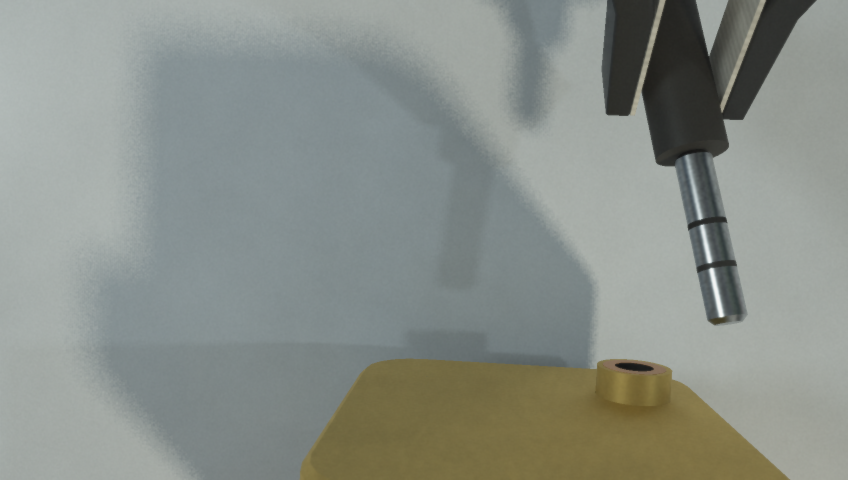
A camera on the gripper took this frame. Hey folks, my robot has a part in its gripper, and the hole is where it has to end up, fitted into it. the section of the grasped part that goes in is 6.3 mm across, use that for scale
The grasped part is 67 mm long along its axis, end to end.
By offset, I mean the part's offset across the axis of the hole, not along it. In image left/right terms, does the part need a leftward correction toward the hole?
Yes
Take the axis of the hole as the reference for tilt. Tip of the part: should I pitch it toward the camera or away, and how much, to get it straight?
Away, 14°
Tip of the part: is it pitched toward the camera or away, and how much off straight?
Toward, 14°
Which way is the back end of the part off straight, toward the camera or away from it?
Away from the camera, by 14°.
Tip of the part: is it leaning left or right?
Right.
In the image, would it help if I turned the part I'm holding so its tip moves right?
No
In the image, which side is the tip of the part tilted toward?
Right
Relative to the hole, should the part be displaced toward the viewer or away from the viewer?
Away from the viewer
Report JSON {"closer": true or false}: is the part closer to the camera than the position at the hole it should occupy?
{"closer": true}
